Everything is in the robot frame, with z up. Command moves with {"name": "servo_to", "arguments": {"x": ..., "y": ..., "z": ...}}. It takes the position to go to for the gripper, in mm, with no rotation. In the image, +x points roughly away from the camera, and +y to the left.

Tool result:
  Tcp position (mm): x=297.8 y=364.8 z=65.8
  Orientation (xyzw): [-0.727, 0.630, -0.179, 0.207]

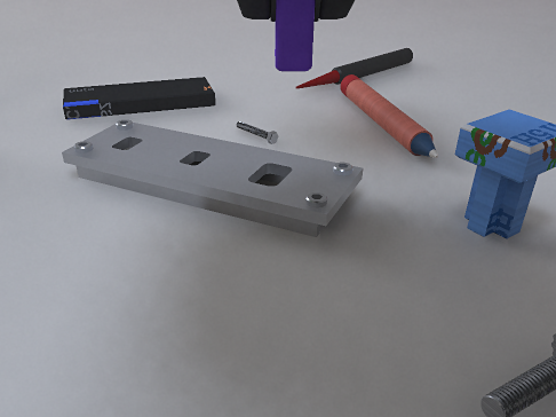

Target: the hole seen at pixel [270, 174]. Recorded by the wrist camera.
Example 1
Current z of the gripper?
65.8 mm

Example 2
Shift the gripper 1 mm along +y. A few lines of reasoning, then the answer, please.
Now at x=297.8 y=364.8 z=65.8
Move by x=0.0 y=1.0 z=0.0
x: 297.8 + 0.0 = 297.8
y: 364.8 + 1.0 = 365.8
z: 65.8 + 0.0 = 65.8
So: {"name": "servo_to", "arguments": {"x": 297.8, "y": 365.8, "z": 65.8}}

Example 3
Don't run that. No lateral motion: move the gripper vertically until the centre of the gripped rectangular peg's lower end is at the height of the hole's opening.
{"name": "servo_to", "arguments": {"x": 297.8, "y": 364.8, "z": 22.7}}

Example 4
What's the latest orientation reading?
[-0.727, 0.630, -0.179, 0.207]
